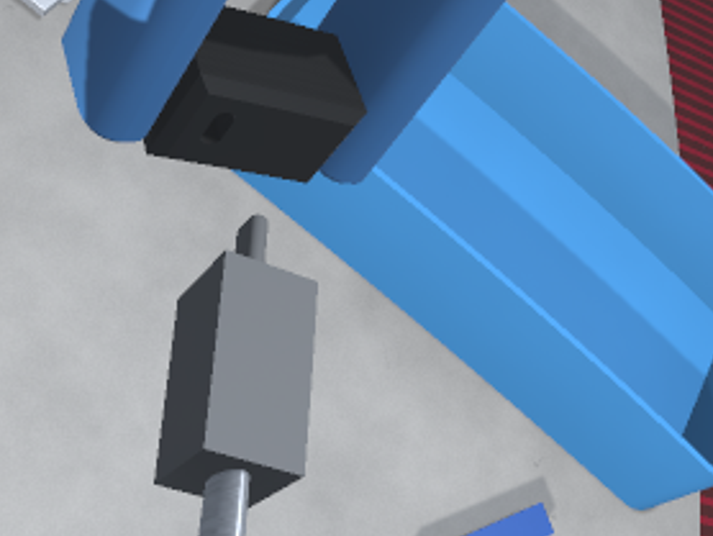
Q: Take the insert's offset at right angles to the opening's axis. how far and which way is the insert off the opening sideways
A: 0.8 mm right

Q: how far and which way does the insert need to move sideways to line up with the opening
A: 0.8 mm left

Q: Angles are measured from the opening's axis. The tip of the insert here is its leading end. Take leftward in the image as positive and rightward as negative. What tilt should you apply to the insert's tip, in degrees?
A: 18°

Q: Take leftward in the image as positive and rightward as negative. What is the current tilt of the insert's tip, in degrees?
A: -18°

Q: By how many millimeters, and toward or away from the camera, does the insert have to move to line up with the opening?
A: 0.8 mm away from the camera.

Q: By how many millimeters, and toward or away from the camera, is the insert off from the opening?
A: 0.8 mm toward the camera.

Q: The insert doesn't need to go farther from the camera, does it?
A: Yes, it does.
